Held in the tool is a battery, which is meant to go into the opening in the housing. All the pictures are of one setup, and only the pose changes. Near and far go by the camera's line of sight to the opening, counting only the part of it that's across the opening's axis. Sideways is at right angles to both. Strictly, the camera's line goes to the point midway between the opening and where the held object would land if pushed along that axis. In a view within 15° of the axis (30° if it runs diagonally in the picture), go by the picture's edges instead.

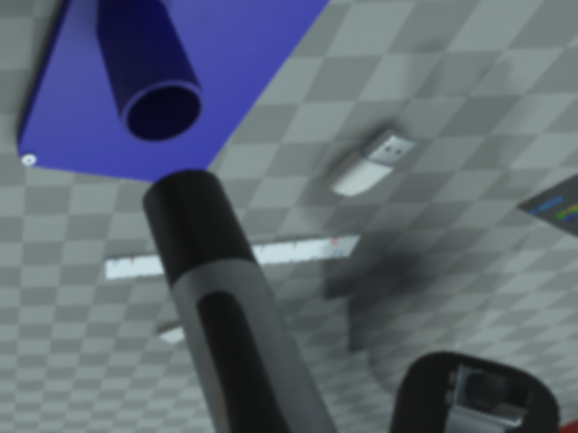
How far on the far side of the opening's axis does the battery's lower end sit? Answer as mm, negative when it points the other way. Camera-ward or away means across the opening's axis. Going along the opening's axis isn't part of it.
2
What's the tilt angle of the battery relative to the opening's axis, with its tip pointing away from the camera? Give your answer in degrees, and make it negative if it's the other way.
1
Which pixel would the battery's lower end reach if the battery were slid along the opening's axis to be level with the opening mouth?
(156, 122)

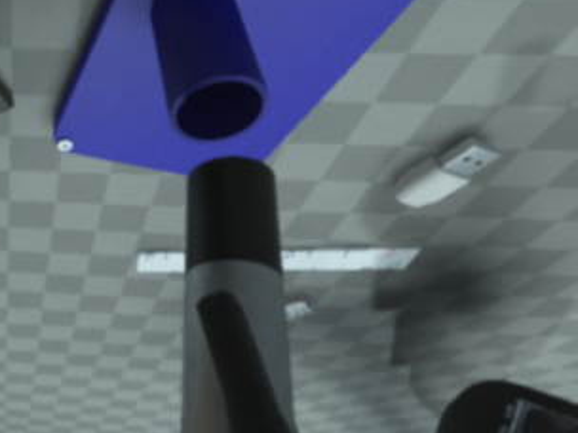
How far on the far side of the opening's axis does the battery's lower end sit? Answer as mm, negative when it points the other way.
6
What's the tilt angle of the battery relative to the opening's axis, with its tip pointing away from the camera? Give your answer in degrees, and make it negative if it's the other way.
-1
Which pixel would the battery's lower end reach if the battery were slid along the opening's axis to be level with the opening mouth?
(216, 129)

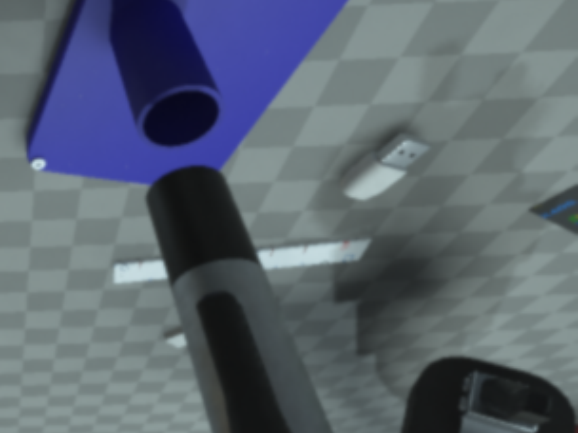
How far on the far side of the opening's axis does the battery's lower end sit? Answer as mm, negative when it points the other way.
0
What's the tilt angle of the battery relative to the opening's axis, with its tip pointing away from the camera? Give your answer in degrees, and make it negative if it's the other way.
0
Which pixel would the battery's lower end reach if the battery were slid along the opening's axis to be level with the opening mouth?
(162, 126)

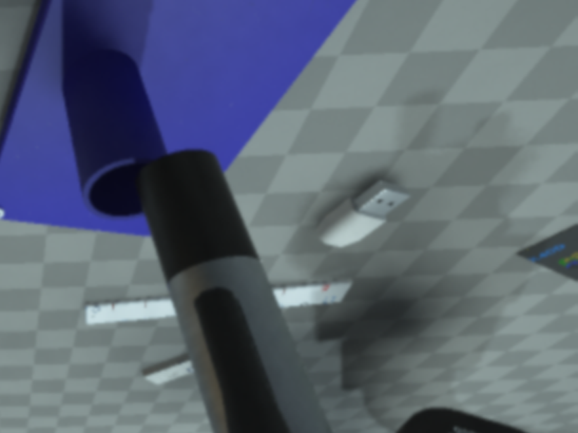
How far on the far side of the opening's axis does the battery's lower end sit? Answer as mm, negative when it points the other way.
-4
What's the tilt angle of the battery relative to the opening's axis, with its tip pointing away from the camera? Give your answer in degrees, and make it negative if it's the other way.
-10
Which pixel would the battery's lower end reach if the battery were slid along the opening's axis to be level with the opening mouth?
(173, 165)

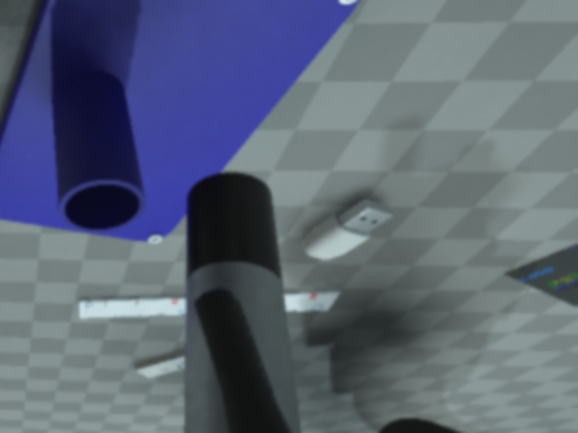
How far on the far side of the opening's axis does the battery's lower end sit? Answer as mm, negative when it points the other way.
0
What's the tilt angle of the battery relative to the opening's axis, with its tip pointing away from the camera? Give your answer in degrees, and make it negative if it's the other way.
7
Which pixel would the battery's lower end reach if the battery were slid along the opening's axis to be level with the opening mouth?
(223, 183)

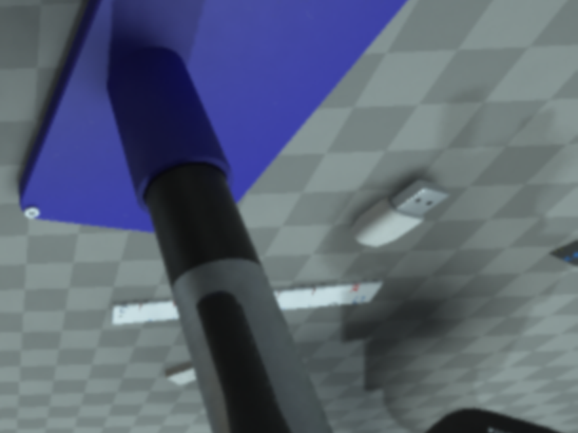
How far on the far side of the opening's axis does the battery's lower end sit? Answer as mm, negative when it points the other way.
0
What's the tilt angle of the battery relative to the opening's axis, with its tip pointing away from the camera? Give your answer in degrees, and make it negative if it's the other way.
0
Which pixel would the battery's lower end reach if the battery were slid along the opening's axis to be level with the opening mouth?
(184, 189)

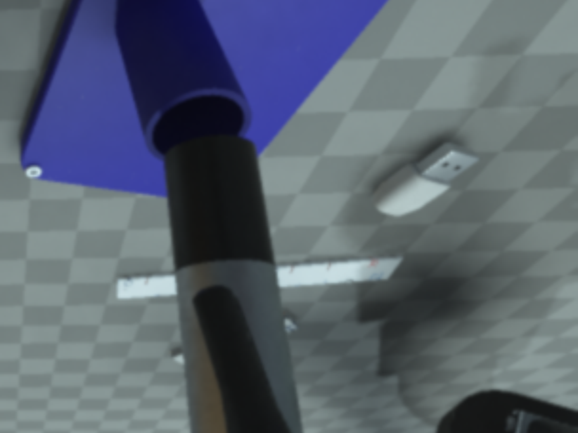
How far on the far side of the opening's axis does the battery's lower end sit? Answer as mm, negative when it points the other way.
3
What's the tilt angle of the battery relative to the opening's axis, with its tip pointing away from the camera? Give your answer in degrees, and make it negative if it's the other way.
-16
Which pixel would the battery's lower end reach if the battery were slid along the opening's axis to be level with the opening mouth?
(201, 136)

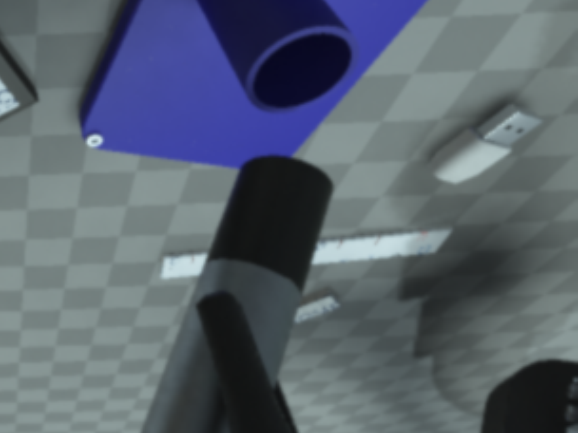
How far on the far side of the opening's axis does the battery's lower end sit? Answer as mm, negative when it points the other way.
11
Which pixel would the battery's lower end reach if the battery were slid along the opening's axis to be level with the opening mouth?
(259, 131)
